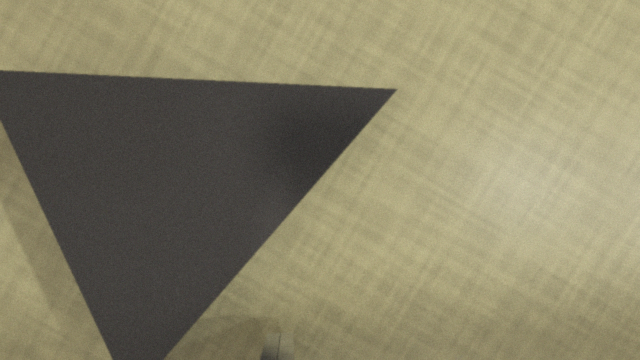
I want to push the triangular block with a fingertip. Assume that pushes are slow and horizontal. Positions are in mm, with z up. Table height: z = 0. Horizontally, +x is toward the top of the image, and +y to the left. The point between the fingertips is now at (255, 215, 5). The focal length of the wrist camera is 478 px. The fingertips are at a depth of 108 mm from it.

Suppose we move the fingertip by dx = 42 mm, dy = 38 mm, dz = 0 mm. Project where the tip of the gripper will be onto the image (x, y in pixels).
(108, 170)

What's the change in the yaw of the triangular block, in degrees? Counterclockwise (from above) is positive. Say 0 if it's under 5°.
-42
